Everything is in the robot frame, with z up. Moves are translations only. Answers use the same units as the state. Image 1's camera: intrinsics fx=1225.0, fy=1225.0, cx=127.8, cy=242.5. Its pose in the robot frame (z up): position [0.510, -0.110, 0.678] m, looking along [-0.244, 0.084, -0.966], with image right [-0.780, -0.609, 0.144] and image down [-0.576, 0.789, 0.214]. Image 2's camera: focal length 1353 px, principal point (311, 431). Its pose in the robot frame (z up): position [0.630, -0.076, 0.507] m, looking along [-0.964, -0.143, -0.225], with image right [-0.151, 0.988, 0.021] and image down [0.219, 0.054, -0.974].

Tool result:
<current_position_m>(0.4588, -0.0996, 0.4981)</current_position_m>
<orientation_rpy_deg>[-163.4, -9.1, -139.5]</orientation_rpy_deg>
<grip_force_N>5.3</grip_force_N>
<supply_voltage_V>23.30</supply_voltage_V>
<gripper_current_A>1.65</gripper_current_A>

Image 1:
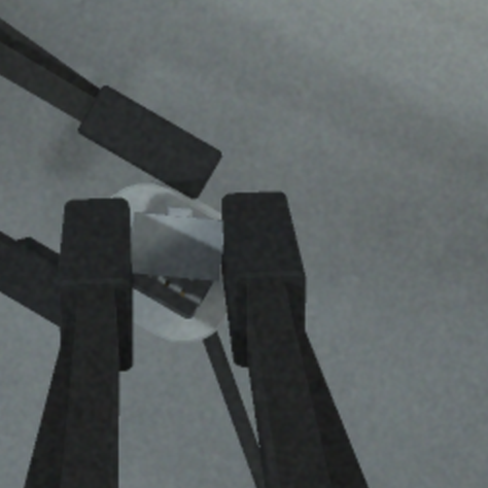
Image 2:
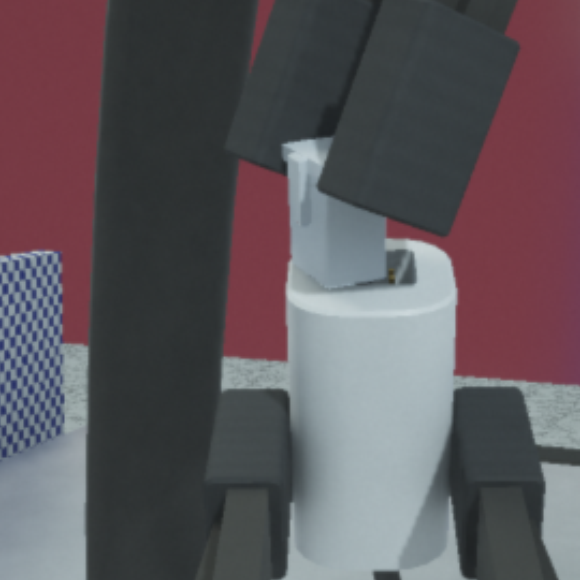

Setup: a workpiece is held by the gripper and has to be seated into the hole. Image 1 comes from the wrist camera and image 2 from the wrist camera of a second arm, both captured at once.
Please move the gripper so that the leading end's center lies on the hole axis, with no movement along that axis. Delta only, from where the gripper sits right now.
(-0.0031, 0.0053, 0.0008)
